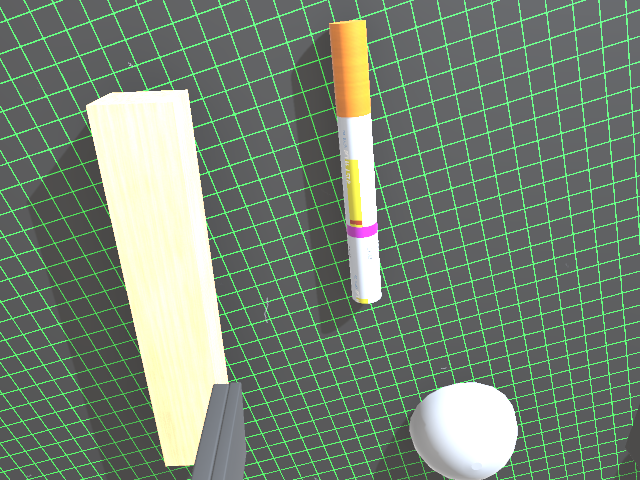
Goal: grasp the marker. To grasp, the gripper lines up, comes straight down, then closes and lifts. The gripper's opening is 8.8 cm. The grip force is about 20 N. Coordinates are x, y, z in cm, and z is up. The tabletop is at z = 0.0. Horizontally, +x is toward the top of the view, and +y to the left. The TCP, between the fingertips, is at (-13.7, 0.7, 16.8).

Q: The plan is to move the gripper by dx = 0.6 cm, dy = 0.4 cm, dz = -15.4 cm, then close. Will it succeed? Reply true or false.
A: false

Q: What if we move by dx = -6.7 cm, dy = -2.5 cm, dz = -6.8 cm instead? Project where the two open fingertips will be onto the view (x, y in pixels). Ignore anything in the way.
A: (336, 420) and (558, 417)

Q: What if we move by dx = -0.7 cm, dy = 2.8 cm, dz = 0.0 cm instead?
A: (120, 444) and (506, 439)

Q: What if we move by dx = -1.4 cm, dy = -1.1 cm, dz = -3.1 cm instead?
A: (298, 374) and (602, 371)

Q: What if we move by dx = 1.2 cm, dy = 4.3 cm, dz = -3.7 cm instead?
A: (97, 289) and (416, 287)

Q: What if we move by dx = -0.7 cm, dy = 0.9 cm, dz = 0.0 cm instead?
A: (207, 442) and (589, 436)

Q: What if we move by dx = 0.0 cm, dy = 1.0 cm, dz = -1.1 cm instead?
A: (208, 385) and (570, 381)
